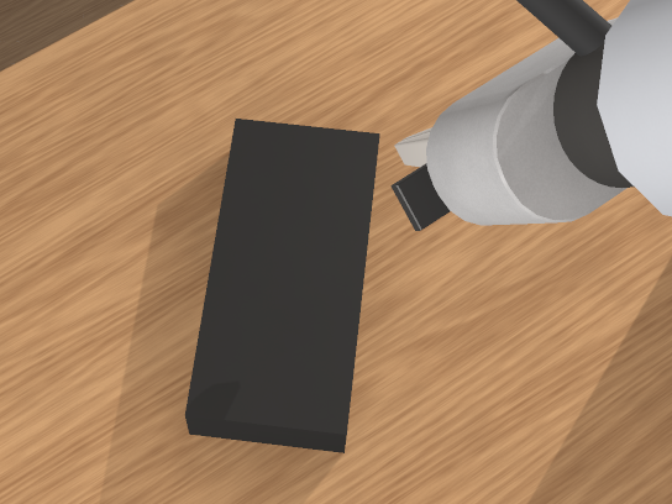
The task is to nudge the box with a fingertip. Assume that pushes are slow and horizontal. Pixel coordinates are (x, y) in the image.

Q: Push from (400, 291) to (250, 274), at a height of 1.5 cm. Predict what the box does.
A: It slides along with almost no turn.
